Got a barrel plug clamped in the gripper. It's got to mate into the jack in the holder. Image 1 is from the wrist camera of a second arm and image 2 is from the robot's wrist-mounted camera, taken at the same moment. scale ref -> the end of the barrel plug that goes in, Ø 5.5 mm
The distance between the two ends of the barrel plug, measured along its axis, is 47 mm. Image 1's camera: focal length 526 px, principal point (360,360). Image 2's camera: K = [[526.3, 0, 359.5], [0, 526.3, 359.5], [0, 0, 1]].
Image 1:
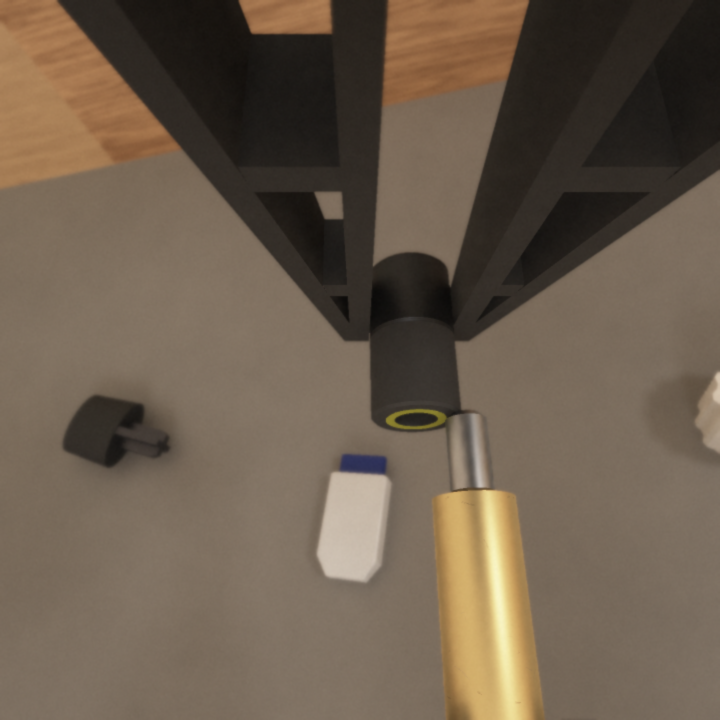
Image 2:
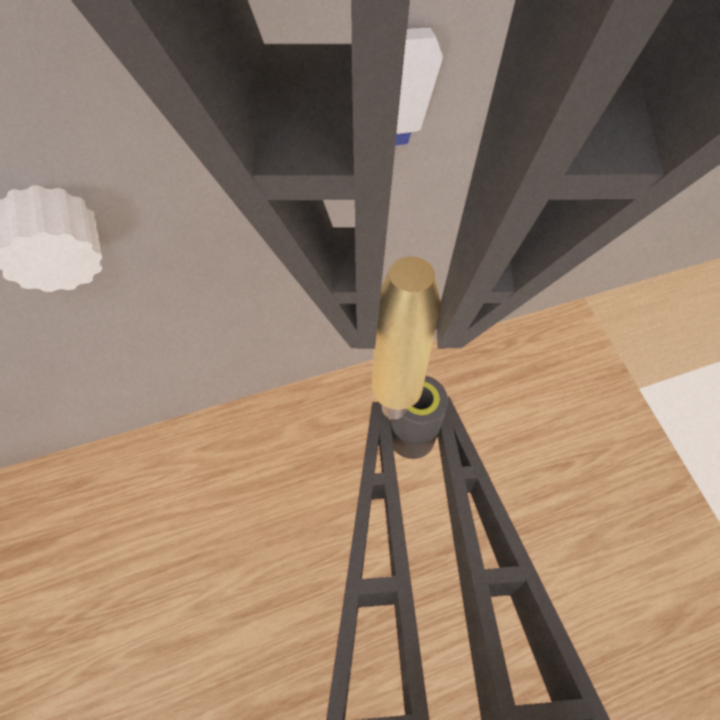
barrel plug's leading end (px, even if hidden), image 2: (394,409)
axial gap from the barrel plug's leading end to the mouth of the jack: 0.1 mm
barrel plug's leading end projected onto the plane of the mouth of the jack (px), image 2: (394,409)
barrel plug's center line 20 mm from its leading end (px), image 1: (480,576)
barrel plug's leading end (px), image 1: (465,414)
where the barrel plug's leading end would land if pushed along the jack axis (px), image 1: (465,413)
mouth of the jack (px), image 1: (416,419)
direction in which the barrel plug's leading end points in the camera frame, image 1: [-0.01, -0.90, 0.43]
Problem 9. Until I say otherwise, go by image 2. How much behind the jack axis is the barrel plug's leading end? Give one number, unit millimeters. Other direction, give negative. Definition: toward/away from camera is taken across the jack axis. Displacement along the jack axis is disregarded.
-4.0
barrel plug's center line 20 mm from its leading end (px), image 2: (399,365)
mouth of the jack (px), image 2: (420,397)
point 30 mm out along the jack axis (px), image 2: (437,323)
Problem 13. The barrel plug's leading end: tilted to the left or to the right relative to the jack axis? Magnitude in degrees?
0°
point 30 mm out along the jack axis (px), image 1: (429,672)
